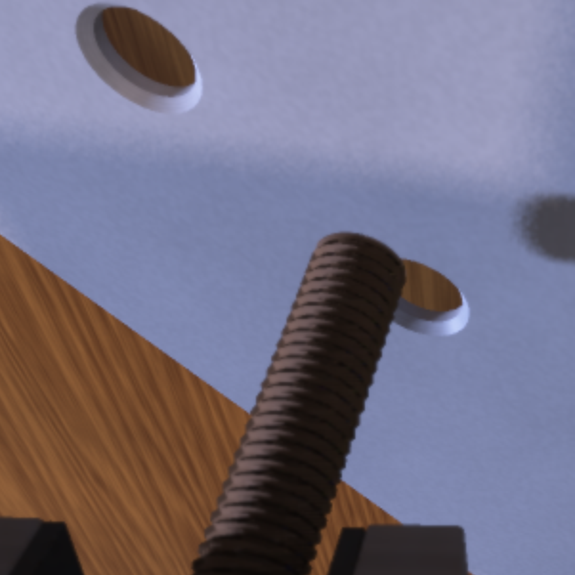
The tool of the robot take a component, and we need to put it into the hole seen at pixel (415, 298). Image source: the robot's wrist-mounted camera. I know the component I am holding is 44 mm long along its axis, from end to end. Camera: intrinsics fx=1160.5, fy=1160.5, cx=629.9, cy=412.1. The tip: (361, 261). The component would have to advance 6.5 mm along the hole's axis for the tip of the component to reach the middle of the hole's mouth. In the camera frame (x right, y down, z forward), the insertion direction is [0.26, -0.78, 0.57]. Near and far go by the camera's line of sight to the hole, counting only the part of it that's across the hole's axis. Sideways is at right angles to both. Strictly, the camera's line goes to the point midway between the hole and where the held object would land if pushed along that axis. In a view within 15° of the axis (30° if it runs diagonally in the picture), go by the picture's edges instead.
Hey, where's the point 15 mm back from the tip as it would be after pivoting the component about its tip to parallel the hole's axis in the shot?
(285, 400)
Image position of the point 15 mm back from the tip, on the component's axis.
(308, 409)
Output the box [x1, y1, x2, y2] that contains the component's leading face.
[316, 230, 406, 290]
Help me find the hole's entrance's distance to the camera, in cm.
11.3 cm
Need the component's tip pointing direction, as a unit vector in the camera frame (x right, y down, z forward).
[0.15, -0.83, 0.54]
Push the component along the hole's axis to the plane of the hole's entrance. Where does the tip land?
(390, 208)
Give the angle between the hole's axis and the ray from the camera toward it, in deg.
54.3°
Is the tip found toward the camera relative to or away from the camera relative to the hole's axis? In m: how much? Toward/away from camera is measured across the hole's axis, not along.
Toward, 0.0101 m
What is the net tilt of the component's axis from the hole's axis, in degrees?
7.2°
